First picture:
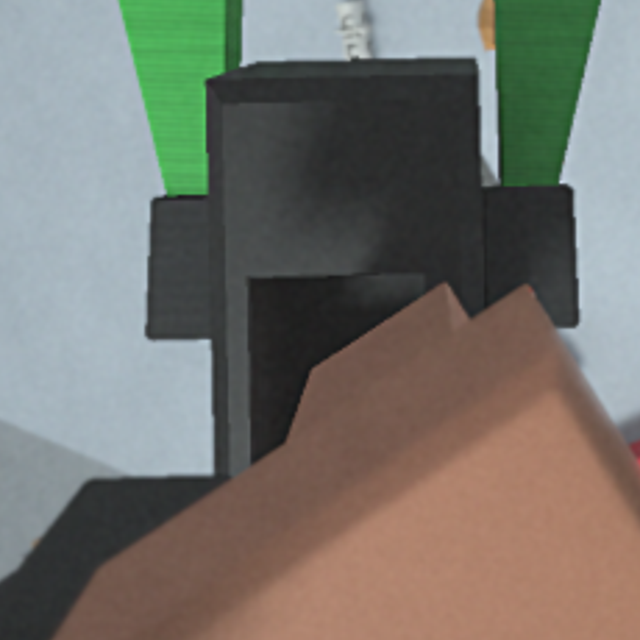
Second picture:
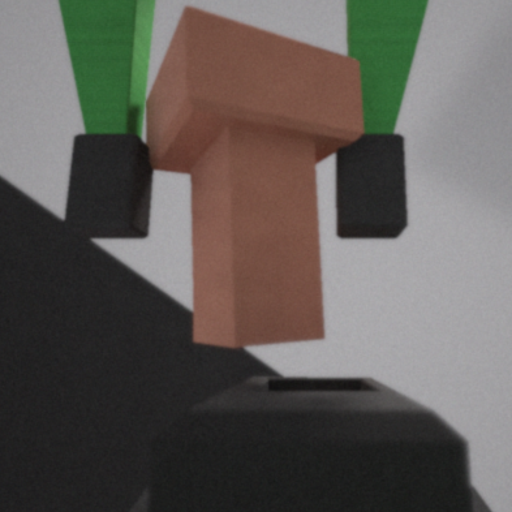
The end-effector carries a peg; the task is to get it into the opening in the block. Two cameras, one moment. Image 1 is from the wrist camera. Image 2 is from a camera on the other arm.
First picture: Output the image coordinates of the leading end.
(437, 419)
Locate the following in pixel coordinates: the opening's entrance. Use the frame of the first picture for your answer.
(339, 392)
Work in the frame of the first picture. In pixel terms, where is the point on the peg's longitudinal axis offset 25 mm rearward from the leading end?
(447, 590)
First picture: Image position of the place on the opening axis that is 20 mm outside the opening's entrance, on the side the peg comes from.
(300, 522)
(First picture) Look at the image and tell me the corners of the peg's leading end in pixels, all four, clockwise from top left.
(311, 369), (445, 281), (561, 468), (428, 560)
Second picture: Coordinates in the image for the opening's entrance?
(315, 383)
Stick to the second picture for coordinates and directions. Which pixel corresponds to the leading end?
(254, 340)
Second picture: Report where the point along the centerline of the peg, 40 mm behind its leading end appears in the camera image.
(245, 85)
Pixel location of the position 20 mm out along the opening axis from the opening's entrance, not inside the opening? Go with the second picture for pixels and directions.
(314, 250)
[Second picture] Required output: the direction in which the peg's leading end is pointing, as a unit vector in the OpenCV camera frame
[0.05, 0.99, -0.11]
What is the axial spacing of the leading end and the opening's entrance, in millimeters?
6.2 mm
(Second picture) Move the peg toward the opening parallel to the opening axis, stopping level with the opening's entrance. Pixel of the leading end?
(253, 384)
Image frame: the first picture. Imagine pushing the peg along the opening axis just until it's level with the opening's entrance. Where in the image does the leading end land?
(439, 386)
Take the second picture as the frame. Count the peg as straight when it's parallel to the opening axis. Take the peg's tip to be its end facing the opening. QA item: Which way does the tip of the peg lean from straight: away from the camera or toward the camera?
The tip leans 4.7° away from the camera.
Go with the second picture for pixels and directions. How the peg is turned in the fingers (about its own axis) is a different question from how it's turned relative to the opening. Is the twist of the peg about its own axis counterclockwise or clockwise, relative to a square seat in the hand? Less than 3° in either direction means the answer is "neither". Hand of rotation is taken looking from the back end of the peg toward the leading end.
counterclockwise
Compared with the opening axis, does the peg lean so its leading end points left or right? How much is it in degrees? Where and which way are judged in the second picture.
right, 3.2°
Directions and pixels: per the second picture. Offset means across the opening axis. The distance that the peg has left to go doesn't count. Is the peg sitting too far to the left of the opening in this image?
Yes
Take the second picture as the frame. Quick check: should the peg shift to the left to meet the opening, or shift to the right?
It should shift to the right.
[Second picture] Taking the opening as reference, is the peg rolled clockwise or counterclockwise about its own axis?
counterclockwise
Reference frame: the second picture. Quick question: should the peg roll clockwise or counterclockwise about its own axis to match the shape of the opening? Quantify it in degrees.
clockwise, 30.8°
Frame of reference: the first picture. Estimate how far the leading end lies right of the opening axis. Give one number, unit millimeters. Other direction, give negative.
8.7
